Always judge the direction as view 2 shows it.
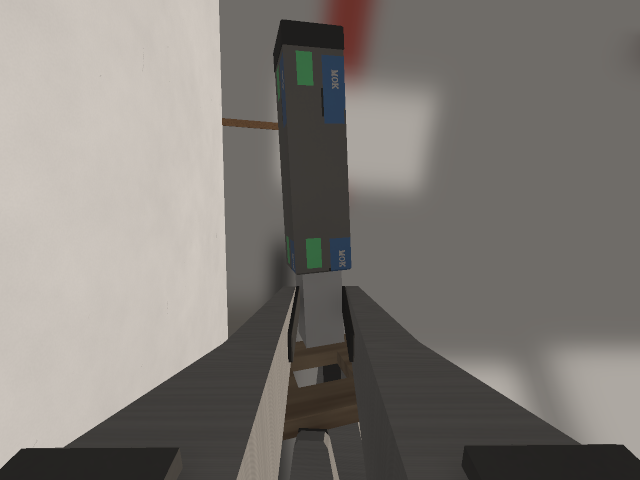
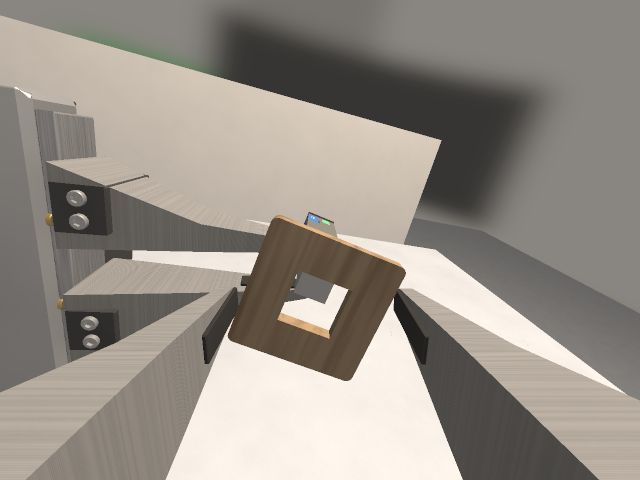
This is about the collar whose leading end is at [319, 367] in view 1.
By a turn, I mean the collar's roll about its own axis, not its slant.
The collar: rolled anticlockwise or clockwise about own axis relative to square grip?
clockwise
